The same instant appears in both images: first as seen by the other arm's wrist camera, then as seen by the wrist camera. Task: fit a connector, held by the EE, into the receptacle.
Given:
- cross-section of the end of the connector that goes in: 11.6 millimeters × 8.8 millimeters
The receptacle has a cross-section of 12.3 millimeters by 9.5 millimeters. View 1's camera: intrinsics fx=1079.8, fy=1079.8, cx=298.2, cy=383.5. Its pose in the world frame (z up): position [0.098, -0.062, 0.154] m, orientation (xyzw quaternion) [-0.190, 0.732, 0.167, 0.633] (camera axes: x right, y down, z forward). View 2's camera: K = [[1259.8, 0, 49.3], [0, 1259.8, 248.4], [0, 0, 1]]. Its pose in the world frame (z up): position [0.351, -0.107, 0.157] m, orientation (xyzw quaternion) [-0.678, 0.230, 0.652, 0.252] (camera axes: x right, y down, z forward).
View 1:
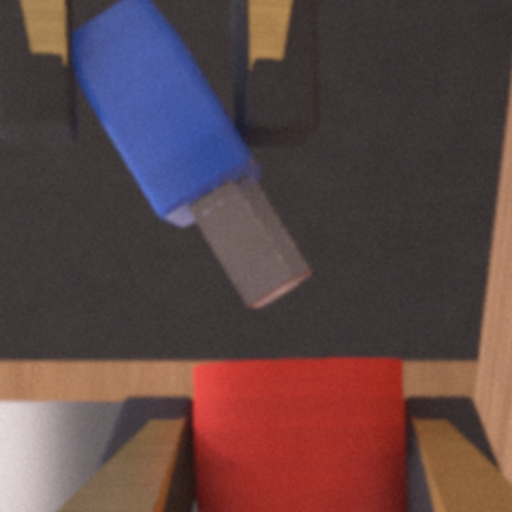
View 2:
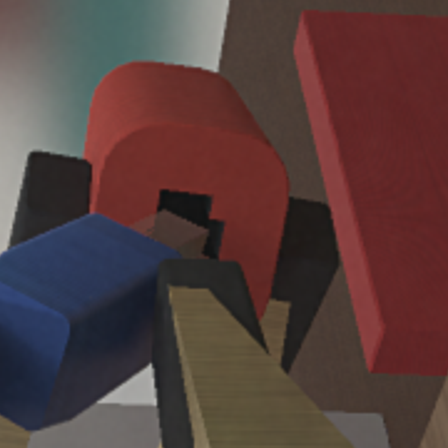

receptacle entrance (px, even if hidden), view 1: [288, 367]
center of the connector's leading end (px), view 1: [274, 294]
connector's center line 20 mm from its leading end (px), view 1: [195, 164]
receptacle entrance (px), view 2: [179, 235]
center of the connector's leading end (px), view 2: [173, 259]
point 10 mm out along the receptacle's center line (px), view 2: [186, 259]
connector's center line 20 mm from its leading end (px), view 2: [100, 300]
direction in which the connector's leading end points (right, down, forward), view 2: [0.50, -0.23, 0.83]
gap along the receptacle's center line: 9.5 mm
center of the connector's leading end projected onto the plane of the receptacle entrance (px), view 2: [167, 237]
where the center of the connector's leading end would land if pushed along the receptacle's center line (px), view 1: [276, 367]

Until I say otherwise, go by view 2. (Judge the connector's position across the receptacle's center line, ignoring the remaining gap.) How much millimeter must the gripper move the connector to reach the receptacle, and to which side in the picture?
1.6 mm to the right

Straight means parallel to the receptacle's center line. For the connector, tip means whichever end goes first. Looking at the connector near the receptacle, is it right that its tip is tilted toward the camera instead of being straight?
No

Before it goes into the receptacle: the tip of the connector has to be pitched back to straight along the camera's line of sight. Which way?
Toward the lens

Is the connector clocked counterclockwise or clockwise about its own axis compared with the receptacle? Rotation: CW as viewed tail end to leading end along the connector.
clockwise

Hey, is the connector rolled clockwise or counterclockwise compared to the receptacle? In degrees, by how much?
9° clockwise
